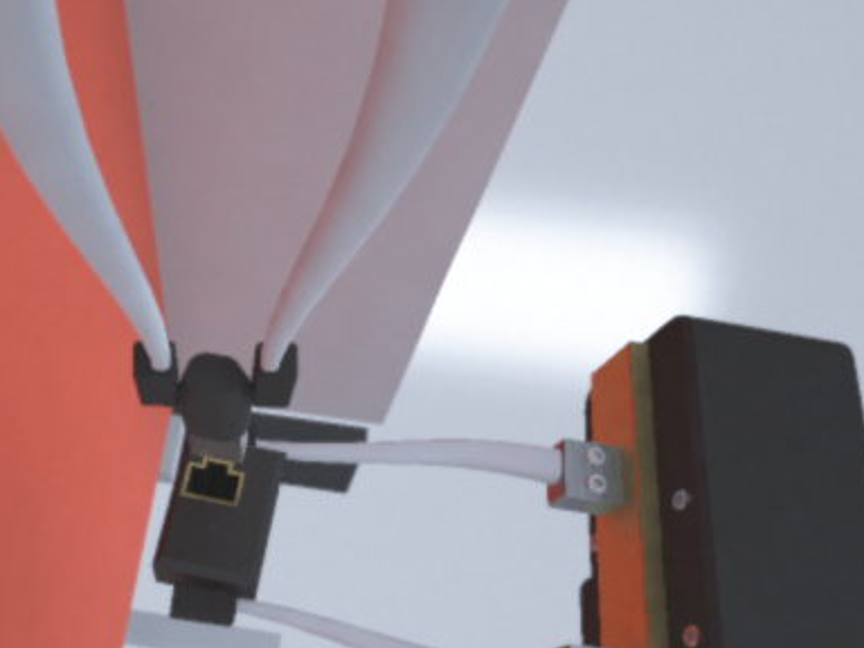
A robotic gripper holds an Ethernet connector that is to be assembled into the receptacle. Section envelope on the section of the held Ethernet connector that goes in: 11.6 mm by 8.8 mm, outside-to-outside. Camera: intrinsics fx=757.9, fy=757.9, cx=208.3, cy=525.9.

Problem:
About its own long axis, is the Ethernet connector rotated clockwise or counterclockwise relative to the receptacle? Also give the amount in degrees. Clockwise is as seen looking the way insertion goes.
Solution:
counterclockwise, 0.2°

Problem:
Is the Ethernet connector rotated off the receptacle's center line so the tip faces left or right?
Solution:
right

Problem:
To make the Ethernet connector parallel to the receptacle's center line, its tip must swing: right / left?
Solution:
left

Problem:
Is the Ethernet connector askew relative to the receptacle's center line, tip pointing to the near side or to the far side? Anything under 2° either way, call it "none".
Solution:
none

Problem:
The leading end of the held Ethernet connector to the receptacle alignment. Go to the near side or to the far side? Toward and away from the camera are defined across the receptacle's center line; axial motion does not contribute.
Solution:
near side

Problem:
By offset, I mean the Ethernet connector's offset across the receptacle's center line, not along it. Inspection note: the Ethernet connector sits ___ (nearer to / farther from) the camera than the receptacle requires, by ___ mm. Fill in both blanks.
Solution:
Farther from, 4 mm
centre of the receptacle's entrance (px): x=212, y=484
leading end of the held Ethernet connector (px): x=220, y=446
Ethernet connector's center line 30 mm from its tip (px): x=213, y=380
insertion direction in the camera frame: [0.01, 0.34, 0.94]
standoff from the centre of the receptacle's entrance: 13 mm
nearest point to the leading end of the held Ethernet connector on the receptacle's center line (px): x=212, y=462
